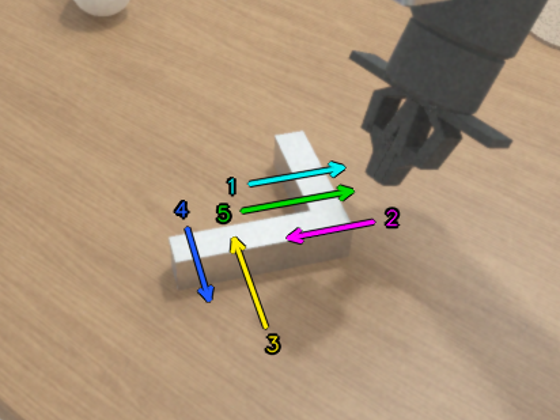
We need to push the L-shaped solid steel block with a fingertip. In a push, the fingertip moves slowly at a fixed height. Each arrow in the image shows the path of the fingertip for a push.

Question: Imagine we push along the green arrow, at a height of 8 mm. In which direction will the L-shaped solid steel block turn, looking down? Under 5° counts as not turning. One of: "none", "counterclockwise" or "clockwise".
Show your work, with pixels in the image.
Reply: The push goes from (242, 210) to (351, 191).
In the image, it goes mostly right.
The center of mass is at (280, 219). Projected to the push's height, it's at (280, 224).
The push's line passes above the center of mass.
Pushing right, above the center of mass, turns it clockwise.
Answer: clockwise
